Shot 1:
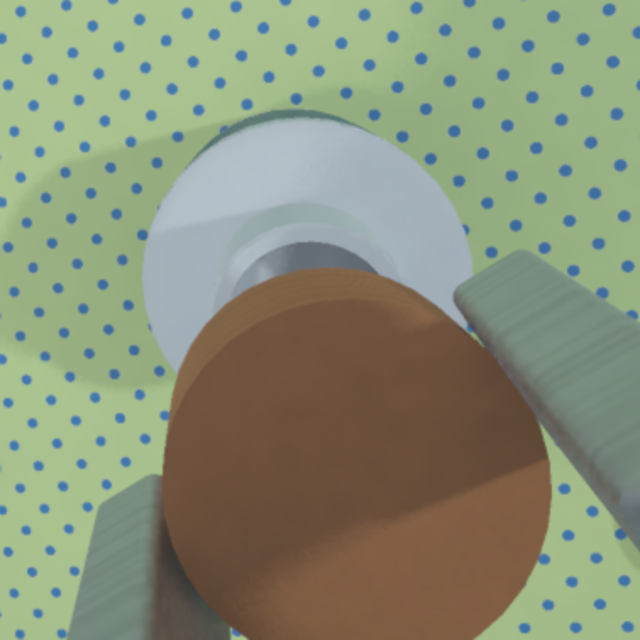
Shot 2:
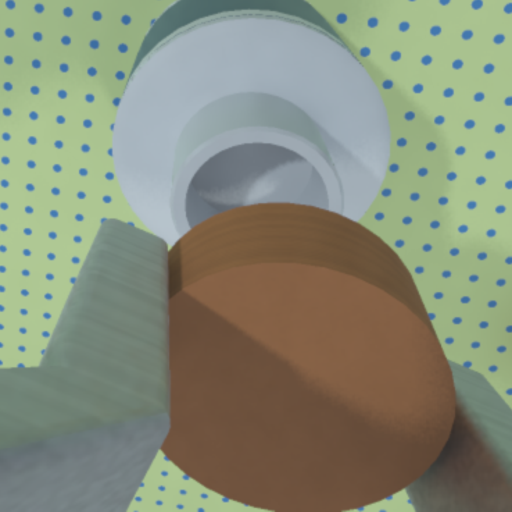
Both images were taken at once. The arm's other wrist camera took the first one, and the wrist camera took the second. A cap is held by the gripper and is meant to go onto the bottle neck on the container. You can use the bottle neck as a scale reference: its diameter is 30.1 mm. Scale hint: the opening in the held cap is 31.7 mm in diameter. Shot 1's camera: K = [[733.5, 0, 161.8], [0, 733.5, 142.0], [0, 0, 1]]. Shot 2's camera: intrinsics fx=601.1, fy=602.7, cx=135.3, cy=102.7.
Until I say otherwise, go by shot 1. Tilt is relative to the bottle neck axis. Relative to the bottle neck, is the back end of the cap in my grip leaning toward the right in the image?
Yes
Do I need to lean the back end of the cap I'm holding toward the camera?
No.
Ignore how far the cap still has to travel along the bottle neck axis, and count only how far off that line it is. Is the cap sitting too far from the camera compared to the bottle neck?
Yes
